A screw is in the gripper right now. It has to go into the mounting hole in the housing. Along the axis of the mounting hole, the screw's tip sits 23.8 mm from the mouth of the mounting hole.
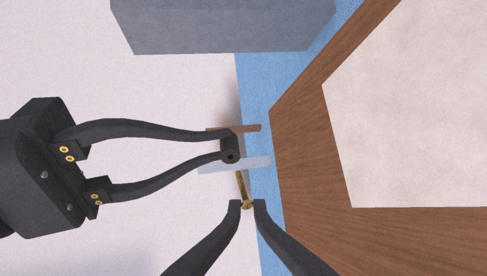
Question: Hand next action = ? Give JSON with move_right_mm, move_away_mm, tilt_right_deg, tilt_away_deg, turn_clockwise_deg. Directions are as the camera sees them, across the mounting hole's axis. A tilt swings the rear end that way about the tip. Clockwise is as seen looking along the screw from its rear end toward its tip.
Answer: {"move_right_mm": -3.9, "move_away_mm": 7.6, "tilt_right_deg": -7, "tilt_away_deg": -8, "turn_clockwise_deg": 0}
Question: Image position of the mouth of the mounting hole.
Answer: [230, 157]
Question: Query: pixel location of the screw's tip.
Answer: [237, 172]
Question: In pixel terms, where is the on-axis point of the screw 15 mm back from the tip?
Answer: [243, 191]
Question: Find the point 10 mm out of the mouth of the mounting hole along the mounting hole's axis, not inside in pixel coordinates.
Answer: [231, 166]
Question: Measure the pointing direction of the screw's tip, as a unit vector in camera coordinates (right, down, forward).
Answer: [-0.24, -0.70, 0.67]
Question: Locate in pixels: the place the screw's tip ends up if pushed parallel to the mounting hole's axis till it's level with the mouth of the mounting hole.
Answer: [234, 149]
